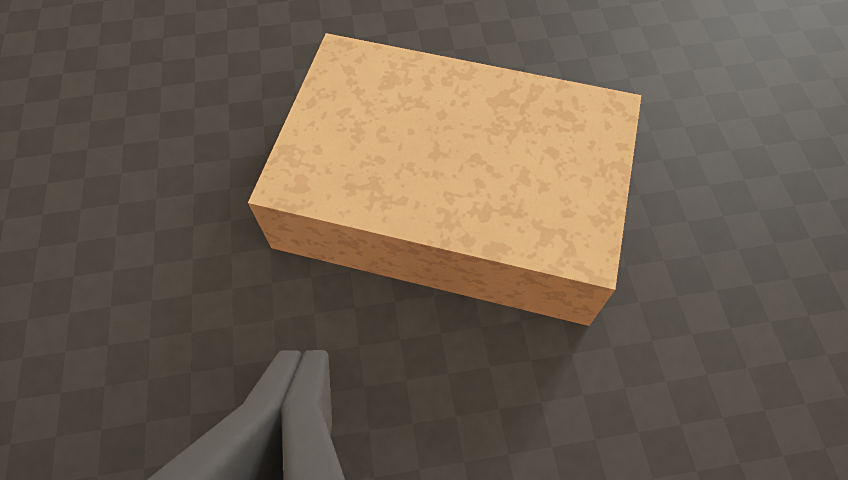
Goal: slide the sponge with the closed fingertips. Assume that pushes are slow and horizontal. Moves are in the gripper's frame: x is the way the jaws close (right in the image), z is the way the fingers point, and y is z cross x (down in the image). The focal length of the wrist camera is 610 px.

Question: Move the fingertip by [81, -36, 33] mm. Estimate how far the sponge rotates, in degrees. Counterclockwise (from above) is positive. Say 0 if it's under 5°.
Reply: 31

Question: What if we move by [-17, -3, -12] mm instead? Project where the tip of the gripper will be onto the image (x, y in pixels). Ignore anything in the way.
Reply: [222, 403]

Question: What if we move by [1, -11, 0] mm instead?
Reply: [306, 348]
